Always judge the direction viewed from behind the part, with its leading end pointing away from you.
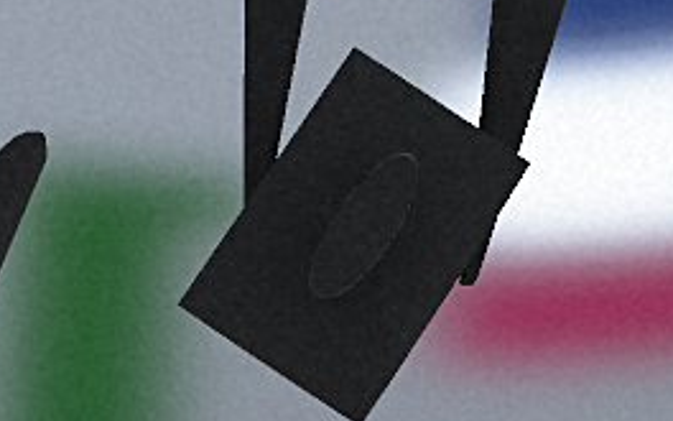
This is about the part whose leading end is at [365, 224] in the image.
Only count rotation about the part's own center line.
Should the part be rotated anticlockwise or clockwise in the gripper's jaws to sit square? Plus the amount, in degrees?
clockwise, 24°
